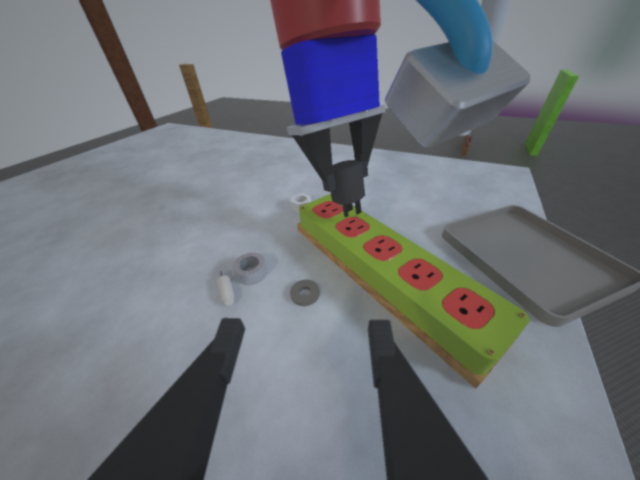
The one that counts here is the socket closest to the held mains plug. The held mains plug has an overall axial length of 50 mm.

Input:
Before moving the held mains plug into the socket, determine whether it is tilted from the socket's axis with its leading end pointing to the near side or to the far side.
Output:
near side
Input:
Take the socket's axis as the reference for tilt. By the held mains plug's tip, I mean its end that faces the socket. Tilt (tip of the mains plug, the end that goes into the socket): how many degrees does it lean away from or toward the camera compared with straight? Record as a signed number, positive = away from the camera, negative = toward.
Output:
-9°
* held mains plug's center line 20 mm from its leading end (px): x=348, y=195
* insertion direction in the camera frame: [0.04, 0.76, 0.65]
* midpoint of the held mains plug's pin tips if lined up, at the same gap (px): x=353, y=215
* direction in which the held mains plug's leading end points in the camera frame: [0.19, 0.85, 0.49]
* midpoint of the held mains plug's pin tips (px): x=350, y=214
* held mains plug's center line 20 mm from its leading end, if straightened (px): x=351, y=196
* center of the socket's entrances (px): x=352, y=226
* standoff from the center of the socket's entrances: 13 mm
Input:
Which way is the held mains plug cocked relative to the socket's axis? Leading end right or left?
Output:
right
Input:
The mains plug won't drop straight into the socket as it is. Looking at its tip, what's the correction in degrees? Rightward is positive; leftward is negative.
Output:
-10°
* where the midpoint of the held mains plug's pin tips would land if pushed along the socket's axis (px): x=350, y=224
